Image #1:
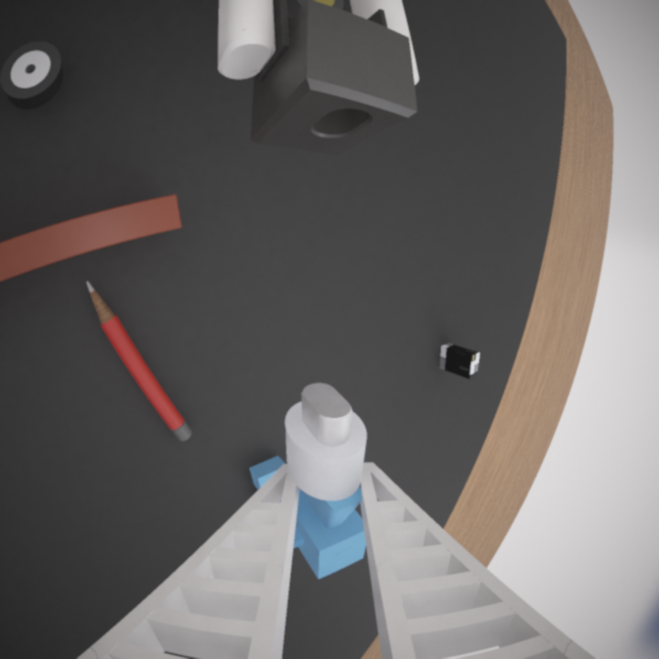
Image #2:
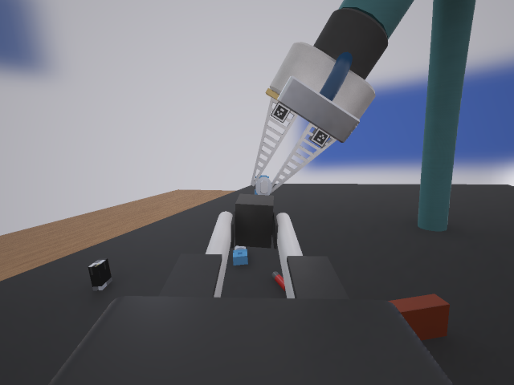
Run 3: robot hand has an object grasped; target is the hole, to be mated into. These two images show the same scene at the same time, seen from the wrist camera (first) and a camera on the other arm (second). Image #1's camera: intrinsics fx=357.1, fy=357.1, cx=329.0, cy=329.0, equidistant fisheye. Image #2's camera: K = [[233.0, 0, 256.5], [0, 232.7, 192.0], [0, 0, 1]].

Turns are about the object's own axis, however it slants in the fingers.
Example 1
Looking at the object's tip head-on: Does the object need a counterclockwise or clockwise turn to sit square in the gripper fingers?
clockwise
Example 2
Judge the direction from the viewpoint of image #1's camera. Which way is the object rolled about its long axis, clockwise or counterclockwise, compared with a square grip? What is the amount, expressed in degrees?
28.8 degrees counterclockwise
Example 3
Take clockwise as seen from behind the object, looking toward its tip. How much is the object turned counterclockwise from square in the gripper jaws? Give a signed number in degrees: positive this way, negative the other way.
-28.8
